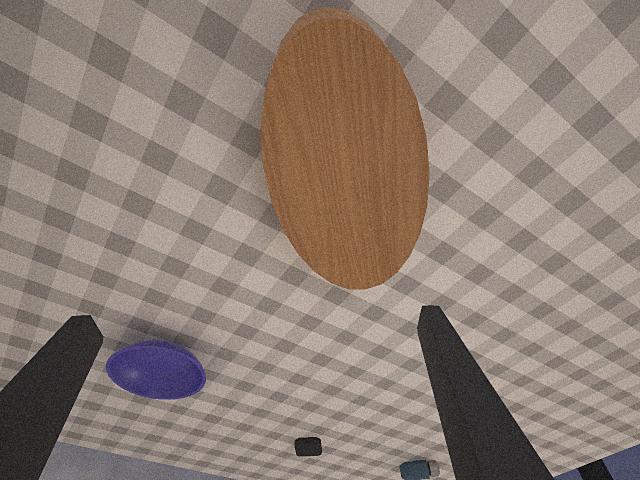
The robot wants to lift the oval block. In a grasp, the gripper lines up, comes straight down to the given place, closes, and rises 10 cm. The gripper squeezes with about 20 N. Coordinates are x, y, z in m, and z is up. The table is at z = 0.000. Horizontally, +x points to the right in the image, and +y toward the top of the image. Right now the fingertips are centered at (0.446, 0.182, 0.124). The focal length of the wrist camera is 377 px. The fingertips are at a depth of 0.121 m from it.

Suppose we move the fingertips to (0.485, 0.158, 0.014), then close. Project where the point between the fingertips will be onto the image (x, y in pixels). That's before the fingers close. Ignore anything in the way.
(348, 199)

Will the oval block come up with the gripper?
Yes.
